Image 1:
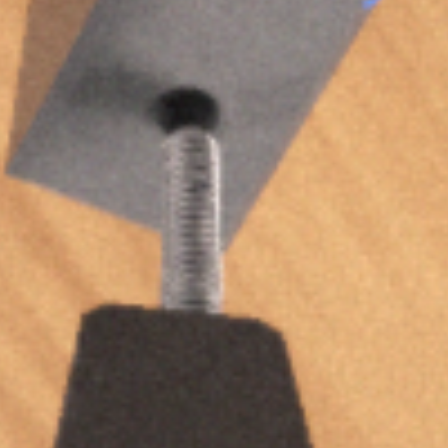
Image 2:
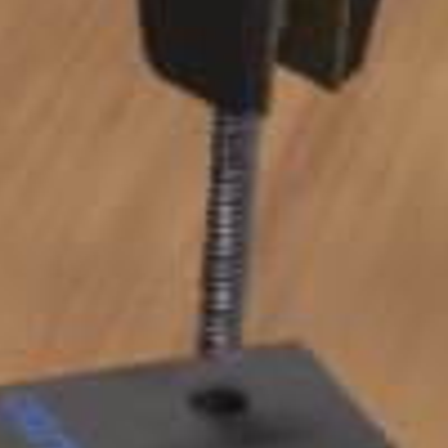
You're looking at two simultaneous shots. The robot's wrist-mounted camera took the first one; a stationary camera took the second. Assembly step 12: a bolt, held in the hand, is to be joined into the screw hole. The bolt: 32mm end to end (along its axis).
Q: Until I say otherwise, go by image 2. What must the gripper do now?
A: It's lined up and straight, so push it straight in.
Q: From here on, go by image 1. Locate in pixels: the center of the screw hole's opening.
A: (187, 119)
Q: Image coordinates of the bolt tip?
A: (190, 148)
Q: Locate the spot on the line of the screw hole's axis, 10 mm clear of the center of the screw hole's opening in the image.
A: (187, 204)
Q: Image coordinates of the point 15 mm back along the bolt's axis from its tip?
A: (190, 288)
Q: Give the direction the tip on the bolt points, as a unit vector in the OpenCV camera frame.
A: [0.00, -0.43, 0.90]
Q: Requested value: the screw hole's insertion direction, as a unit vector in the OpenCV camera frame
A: [0.00, -0.43, 0.90]
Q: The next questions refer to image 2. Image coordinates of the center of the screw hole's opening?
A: (218, 396)
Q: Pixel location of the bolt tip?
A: (218, 352)
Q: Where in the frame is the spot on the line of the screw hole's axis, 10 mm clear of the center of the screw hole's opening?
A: (227, 283)
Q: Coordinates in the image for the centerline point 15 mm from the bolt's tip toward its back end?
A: (231, 179)
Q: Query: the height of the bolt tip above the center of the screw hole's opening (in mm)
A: 4.0 mm
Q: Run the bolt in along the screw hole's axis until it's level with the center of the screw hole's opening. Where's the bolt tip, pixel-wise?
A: (214, 396)
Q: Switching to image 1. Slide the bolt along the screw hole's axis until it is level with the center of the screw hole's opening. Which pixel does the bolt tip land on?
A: (189, 116)
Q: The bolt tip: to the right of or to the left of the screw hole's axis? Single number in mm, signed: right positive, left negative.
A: +0.2
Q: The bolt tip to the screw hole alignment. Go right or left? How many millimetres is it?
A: Left, 0.2 mm
